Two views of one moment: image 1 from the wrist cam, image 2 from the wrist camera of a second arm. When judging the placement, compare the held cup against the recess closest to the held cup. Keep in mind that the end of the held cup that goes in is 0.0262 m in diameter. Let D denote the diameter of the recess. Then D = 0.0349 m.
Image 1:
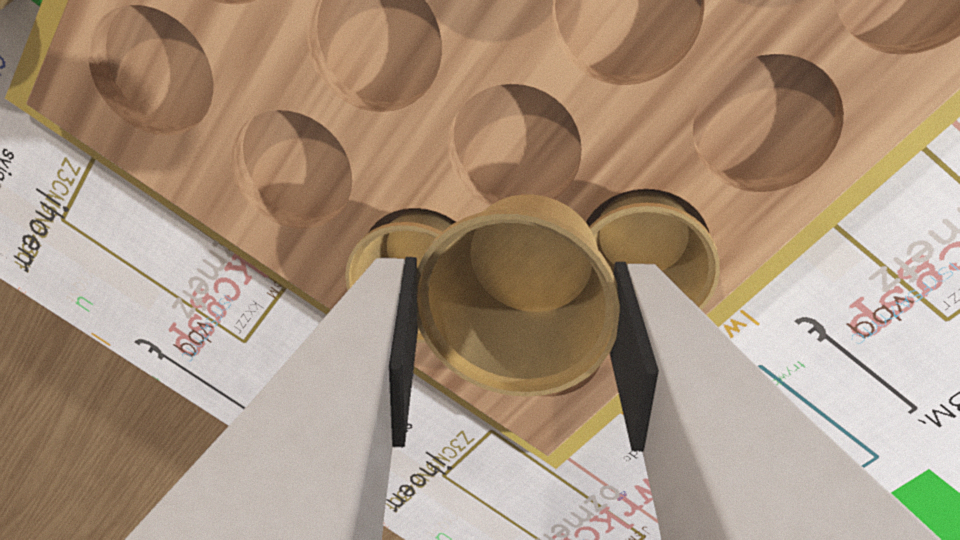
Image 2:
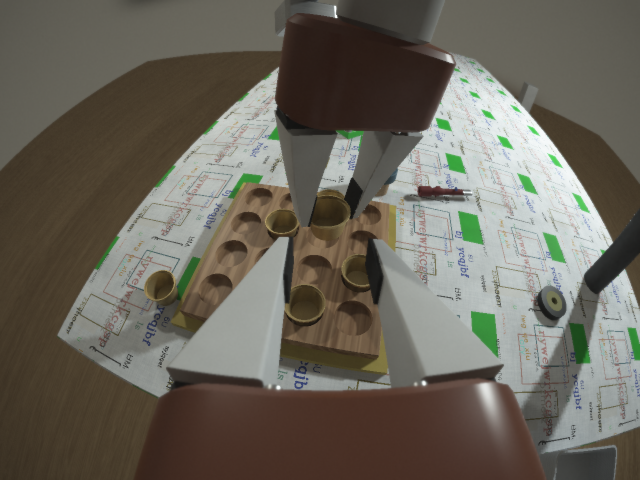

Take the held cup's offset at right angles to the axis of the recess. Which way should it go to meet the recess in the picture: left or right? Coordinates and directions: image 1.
Left
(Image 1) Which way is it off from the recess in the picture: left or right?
Right
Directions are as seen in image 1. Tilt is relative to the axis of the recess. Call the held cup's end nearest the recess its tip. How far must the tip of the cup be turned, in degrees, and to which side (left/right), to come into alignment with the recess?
3 degrees, left
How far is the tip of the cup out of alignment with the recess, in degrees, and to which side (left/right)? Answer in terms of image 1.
3 degrees, right
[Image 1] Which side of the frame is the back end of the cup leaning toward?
Left
